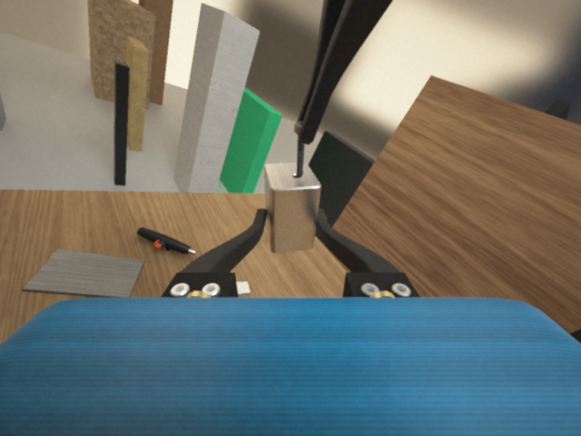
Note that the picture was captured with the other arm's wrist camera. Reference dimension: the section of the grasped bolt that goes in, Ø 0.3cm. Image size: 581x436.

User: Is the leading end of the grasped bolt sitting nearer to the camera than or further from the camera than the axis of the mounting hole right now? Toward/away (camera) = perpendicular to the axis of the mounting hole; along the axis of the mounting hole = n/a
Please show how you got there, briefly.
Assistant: Tip at [299, 175], mounting hole at [296, 176]
Gap along the axis ≈ 1.8 mm
Pushed straight in, it lands at [299, 179]
Its miss has a component of 2.9 px nearer to the camera
Scale that way ≈ 0.96 px/mm
Offset = 2.9 / 0.96 = 3.0 mm
Final answer: Nearer

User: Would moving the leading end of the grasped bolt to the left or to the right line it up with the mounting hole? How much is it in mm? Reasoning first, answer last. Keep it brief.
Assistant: Tip at [299, 175], mounting hole at [296, 176]
Gap along the axis ≈ 1.8 mm
Pushed straight in, it lands at [299, 179]
Its miss has a component of 2.8 px to the right
Scale that way ≈ 2.18 px/mm
Offset = 2.8 / 2.18 = 1.3 mm
Final answer: Left, 1.3 mm

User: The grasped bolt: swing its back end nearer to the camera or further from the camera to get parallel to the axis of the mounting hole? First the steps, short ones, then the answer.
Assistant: Tip at [299, 175]
20 mm back along its center line: [301, 132]
If it were straight, that would be at [302, 129]
The difference has a component of 2.3 px nearer to the camera
At about 0.71 px/mm, that's 2.3 / 0.71 = 3.2 mm
Its back end leans asin(3.2 / 20) = 9° that way, so its tip points further from the camera
Final answer: Further

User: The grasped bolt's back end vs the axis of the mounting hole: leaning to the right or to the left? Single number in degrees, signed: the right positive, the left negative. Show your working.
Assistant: Tip at [299, 175]
20 mm back along its center line: [301, 132]
If it were straight, that would be at [302, 129]
The difference has a component of 0.8 px to the left
At about 2.55 px/mm, that's 0.8 / 2.55 = 0.3 mm
Its back end leans asin(0.3 / 20) = 1° that way, so its tip points to the right
Final answer: -1
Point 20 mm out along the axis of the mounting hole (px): [299, 131]
